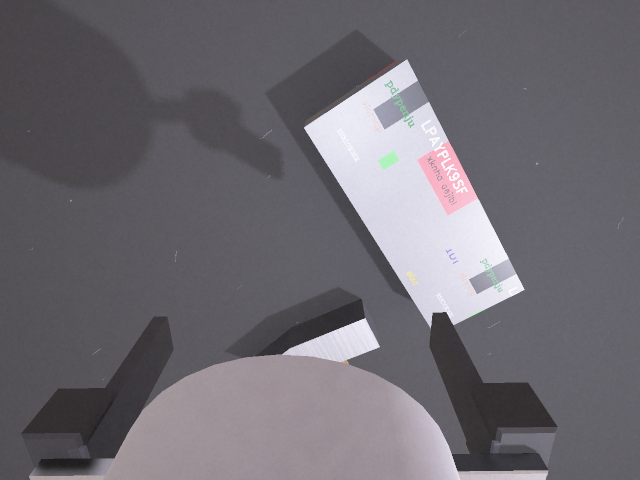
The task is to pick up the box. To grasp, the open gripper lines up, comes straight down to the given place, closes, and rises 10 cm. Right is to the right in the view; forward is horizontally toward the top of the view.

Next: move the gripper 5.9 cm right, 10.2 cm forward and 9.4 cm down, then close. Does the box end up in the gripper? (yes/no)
no

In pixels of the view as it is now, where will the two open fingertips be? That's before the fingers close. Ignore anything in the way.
(315, 66) and (518, 62)
